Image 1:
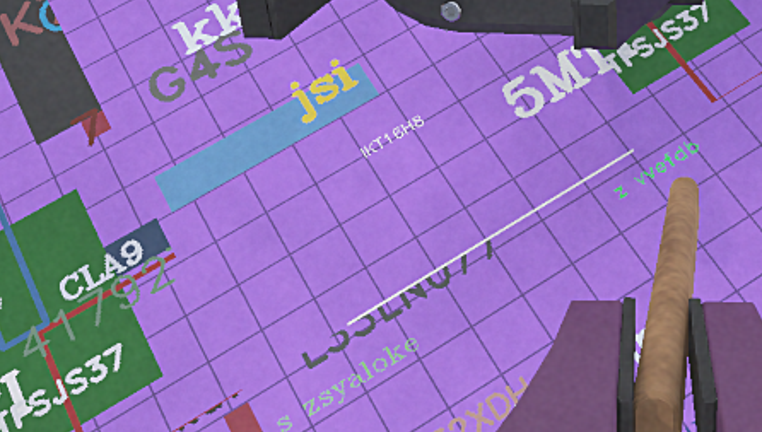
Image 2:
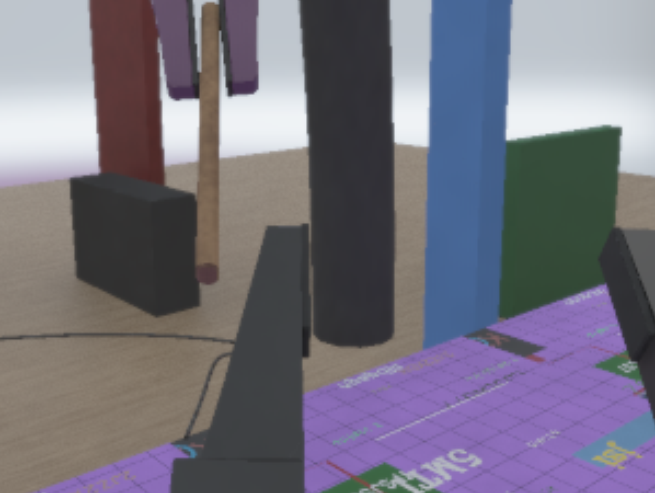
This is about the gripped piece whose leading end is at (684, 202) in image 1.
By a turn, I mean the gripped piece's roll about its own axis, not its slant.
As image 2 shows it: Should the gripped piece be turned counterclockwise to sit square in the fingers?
yes

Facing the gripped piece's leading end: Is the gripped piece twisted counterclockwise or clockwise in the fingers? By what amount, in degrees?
clockwise, 3°

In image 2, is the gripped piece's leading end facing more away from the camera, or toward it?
toward
